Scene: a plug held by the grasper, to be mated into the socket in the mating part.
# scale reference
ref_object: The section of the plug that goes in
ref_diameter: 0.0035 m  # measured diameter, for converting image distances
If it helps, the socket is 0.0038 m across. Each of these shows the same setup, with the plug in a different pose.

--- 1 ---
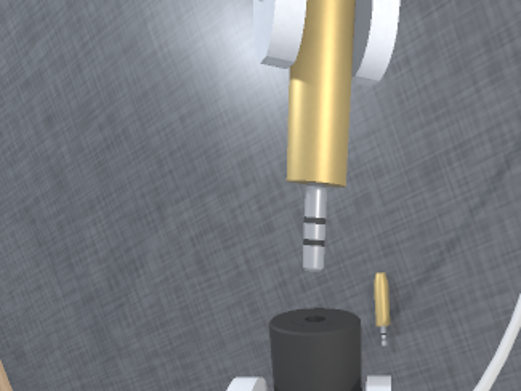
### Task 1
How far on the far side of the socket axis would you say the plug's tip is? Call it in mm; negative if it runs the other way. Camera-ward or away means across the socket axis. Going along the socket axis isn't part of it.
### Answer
0
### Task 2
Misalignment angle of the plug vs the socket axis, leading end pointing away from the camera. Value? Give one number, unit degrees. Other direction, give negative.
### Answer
-6
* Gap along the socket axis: 8 mm

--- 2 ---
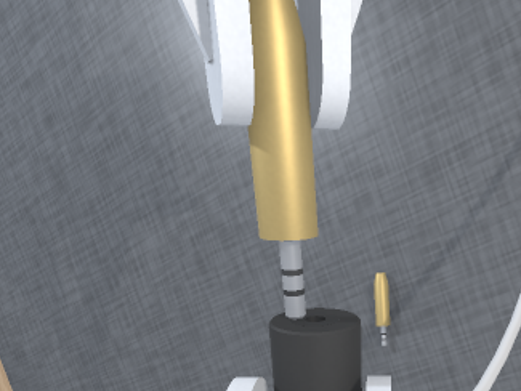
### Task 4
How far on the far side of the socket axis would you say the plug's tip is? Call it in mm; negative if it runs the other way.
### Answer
1
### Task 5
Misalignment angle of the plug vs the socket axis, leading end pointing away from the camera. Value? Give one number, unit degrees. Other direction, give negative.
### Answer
1
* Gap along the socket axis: 0 mm
